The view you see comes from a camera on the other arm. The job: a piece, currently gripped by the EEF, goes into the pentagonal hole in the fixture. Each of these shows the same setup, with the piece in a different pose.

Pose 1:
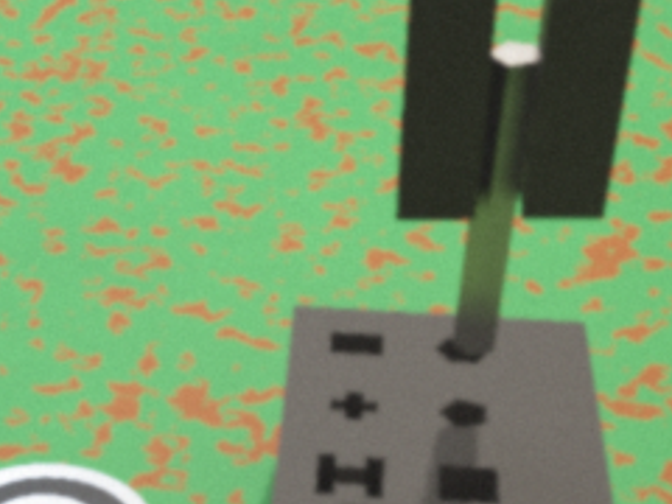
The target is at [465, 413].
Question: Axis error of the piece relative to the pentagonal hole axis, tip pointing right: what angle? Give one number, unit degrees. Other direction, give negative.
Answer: 1.8
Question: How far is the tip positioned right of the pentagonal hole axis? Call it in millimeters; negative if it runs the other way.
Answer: -0.5
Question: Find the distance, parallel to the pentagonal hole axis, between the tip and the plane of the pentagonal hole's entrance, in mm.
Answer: 12.0 mm

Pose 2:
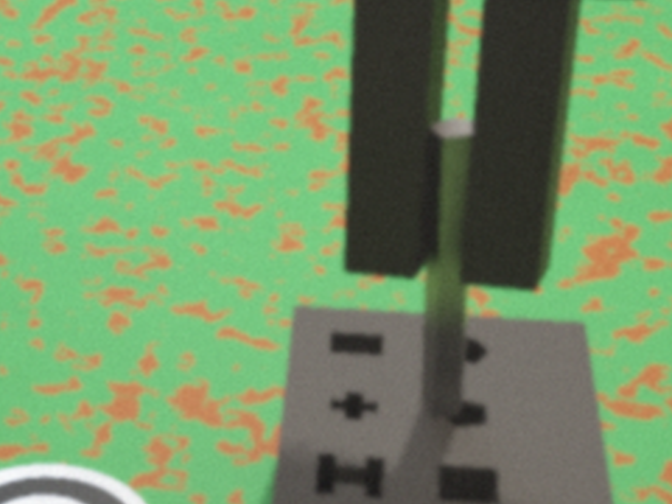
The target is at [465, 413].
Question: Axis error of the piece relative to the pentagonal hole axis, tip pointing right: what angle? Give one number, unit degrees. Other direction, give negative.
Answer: 6.0
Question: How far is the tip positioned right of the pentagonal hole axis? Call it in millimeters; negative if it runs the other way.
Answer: -4.0
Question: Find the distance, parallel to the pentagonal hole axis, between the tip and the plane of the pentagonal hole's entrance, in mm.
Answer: 0.7 mm

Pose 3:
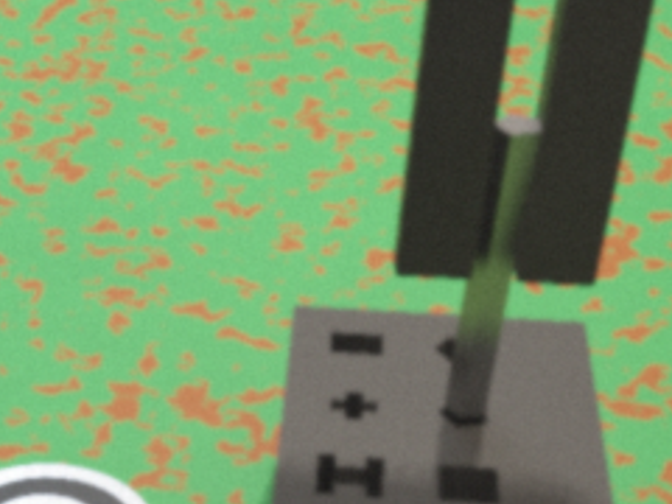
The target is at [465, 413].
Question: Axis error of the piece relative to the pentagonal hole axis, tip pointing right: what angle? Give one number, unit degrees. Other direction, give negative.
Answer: 0.0
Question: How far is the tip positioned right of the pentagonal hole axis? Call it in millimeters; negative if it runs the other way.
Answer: 0.0
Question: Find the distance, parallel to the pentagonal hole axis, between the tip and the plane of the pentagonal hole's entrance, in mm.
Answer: 1.6 mm

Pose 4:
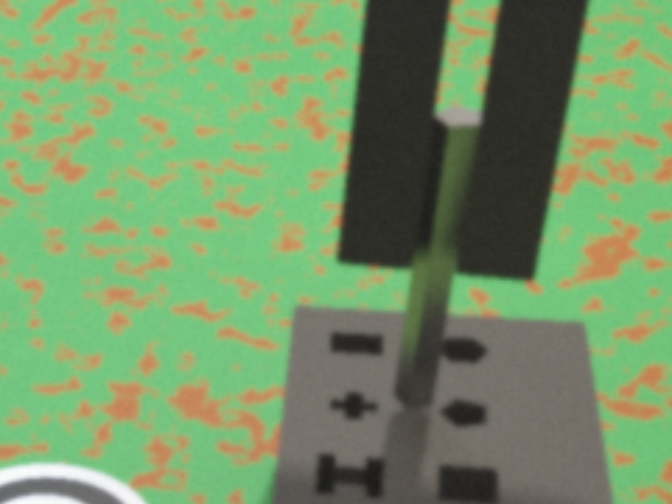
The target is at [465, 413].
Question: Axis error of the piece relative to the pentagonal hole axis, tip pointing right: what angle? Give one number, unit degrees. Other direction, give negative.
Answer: 0.0
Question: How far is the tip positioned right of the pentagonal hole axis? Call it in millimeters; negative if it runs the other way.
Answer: -9.0
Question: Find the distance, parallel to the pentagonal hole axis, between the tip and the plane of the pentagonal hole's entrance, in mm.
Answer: 2.7 mm

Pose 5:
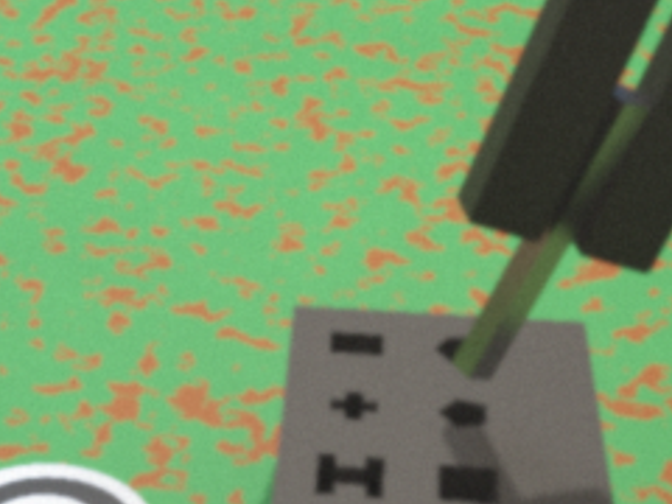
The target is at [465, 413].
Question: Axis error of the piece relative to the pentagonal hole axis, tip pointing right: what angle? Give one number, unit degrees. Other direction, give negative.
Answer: -17.1
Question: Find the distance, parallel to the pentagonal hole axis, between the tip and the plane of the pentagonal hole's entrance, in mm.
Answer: 8.1 mm

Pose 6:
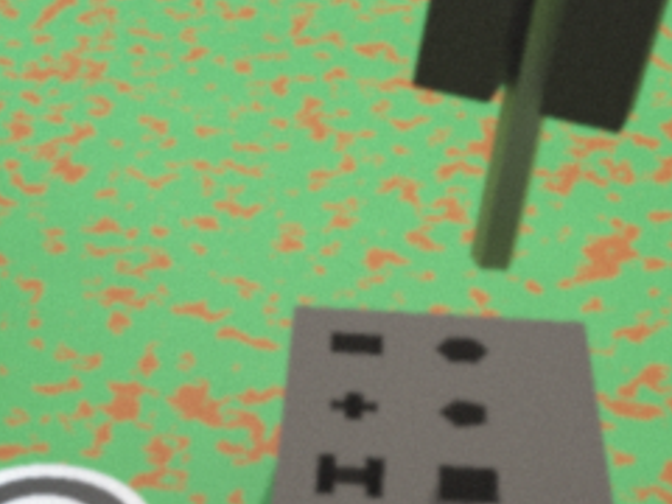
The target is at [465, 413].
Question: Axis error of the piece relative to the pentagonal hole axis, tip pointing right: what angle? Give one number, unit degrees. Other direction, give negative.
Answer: -1.6
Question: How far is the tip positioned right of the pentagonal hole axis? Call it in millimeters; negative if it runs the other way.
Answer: -0.2
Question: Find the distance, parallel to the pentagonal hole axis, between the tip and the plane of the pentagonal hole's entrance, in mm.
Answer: 29.4 mm

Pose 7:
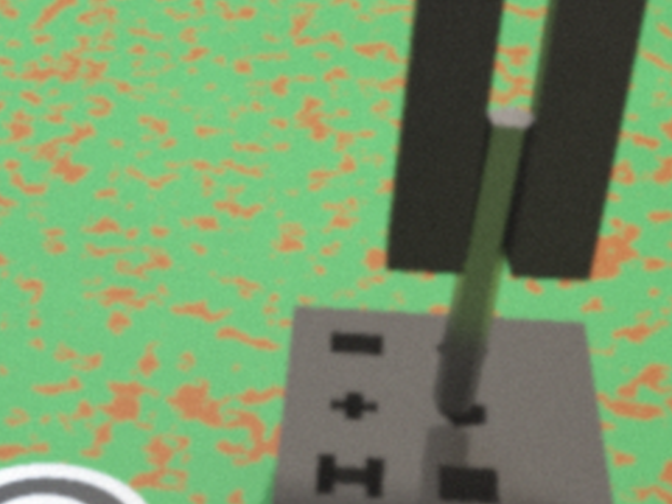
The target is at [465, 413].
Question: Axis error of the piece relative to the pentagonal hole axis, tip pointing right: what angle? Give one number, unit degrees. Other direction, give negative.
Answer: -1.2
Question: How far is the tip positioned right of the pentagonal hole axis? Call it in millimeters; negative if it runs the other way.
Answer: -2.4
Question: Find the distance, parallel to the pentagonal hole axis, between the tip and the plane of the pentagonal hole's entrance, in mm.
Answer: 4.3 mm

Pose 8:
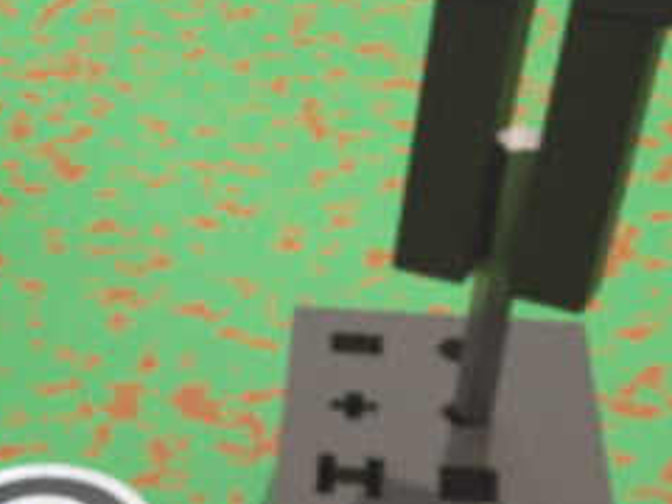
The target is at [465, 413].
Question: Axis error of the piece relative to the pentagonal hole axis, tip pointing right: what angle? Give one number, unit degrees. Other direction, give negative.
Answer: 0.8
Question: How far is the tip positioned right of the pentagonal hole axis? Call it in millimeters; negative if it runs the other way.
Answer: 1.6
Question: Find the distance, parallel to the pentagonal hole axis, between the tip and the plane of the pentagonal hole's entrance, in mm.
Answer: 1.5 mm
